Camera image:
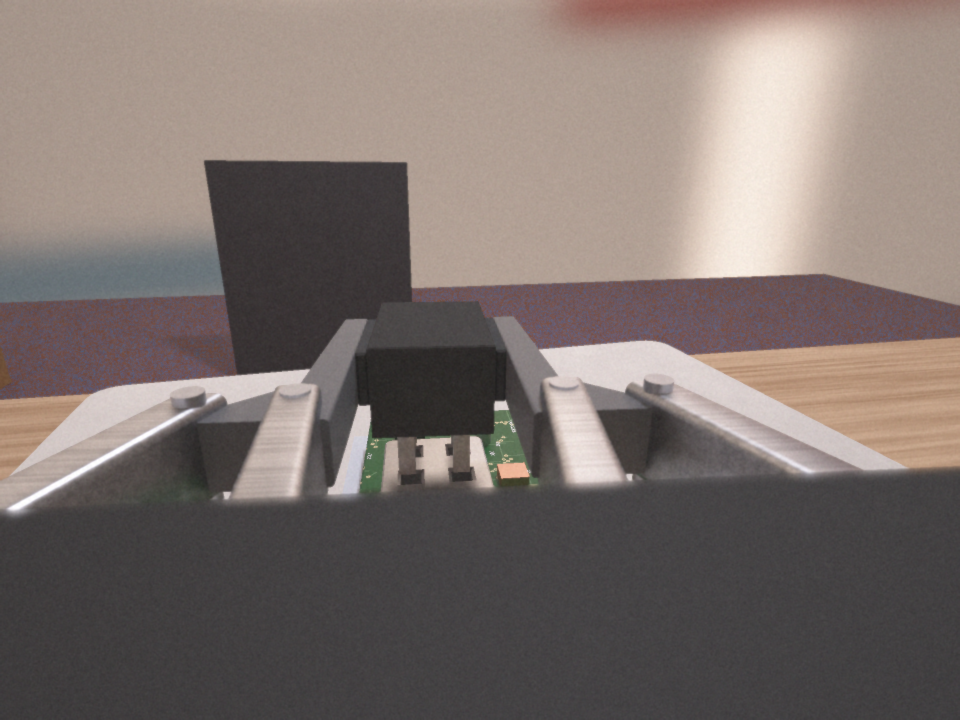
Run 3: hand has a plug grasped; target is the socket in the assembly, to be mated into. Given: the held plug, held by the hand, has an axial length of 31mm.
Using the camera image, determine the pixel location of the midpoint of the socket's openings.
(436, 475)
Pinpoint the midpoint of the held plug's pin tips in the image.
(433, 443)
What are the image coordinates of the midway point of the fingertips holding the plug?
(431, 340)
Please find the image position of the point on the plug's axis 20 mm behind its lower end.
(432, 366)
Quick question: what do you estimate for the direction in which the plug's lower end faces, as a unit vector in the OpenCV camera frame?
[-0.01, 0.94, 0.34]
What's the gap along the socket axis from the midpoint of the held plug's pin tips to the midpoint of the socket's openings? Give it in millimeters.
4.9 mm
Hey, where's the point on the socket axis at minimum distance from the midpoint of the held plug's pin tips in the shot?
(436, 457)
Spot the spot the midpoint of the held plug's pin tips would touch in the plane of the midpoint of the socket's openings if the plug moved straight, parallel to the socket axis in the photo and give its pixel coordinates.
(434, 460)
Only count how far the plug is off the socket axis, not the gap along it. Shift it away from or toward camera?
Toward
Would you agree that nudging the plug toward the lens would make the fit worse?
No
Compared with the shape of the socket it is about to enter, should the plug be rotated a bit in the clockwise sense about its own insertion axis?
No
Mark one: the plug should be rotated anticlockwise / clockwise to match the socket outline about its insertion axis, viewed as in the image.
anticlockwise
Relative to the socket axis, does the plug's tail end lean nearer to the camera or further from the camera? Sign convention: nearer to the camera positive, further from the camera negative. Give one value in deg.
0
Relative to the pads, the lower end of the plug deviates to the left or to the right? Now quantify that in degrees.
0°
